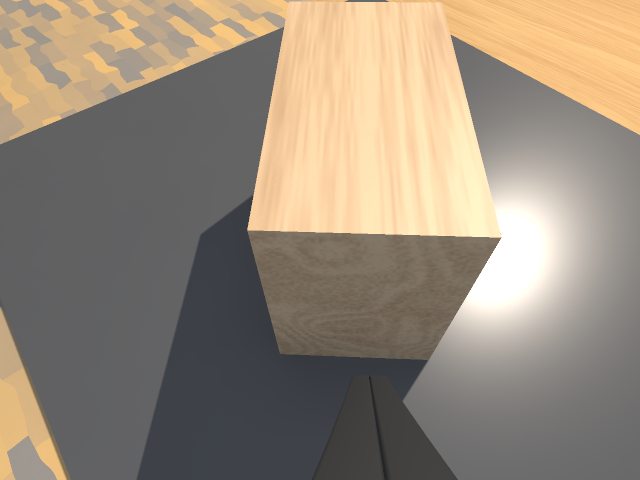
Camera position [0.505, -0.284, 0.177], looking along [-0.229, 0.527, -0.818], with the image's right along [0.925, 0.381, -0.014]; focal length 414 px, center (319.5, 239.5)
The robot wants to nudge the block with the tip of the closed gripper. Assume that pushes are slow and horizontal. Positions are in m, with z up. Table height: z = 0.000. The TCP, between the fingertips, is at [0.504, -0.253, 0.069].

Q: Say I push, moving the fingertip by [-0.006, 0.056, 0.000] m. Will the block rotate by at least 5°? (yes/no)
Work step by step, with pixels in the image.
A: The push goes from [368, 391] to [404, 221].
In the image, it goes mostly up.
The center of mass is at [359, 182]. Projected to the push's height, it's at [363, 139].
The push's line passes right of the center of mass.
Pushing up, right of the center of mass, turns it counterclockwise.
Answer: yes

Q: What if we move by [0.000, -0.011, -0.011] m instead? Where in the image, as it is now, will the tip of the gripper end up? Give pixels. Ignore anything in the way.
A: [351, 442]

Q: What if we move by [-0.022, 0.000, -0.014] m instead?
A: [293, 375]

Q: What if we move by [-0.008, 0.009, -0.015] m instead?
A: [347, 366]

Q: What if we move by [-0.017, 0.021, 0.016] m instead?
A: [338, 270]

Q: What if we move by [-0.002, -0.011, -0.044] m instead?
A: [341, 457]

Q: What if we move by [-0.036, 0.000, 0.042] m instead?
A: [206, 256]
